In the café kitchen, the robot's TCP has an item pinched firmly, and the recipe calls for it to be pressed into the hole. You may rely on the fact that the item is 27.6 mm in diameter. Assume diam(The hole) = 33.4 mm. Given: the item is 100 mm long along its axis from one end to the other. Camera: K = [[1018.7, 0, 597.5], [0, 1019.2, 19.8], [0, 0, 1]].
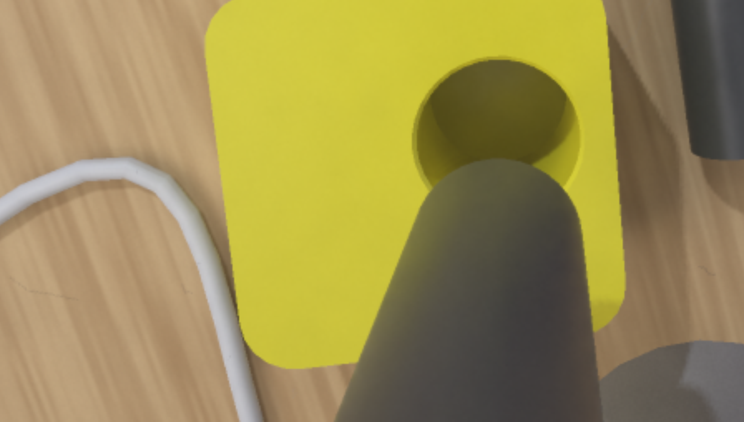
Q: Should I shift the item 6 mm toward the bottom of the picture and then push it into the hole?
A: Not yet. That move goes the wrong way. Swing the item's tail end 3° right, pivoting on its tip. Move the item 6 mm toward the top of the picture. Then push it straight in.
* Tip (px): (497, 241)
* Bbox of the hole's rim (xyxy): [416, 60, 580, 220]
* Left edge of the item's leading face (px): (412, 243)
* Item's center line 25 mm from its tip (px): (489, 302)
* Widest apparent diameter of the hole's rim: 165 px
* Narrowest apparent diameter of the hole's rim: 159 px
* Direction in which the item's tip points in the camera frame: [-0.05, -0.12, 0.99]
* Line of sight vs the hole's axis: 14°
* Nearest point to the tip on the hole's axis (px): (499, 206)
